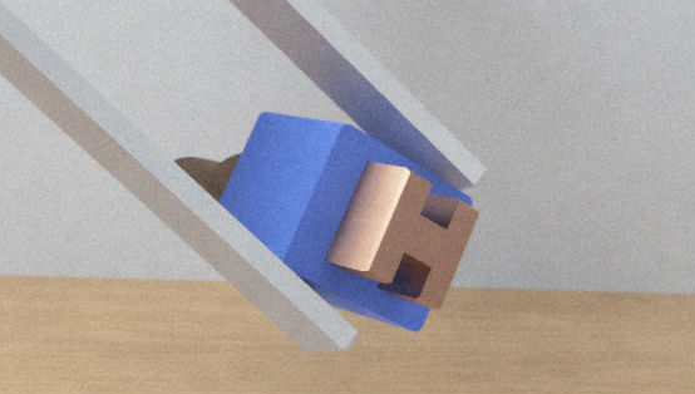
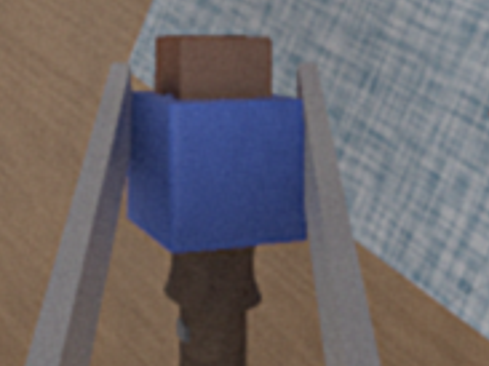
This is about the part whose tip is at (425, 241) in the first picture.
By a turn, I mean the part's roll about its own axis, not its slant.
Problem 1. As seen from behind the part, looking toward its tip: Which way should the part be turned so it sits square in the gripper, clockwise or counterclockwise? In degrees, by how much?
Counterclockwise, 20 deg
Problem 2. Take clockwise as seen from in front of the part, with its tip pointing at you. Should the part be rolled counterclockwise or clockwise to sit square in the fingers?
Clockwise
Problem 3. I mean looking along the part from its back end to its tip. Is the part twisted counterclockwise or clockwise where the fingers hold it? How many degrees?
Clockwise, 20 deg
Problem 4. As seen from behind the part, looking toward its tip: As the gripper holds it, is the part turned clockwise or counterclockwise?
Clockwise
